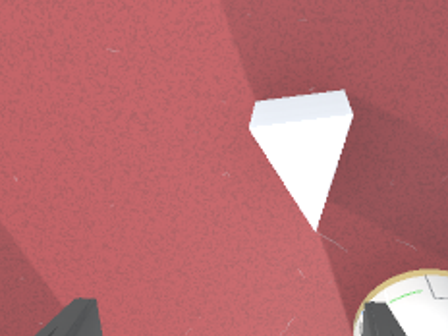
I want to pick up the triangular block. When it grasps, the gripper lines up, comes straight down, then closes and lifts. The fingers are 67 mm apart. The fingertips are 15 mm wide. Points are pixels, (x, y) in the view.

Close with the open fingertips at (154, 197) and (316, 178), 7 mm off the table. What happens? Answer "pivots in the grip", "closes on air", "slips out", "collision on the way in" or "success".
collision on the way in
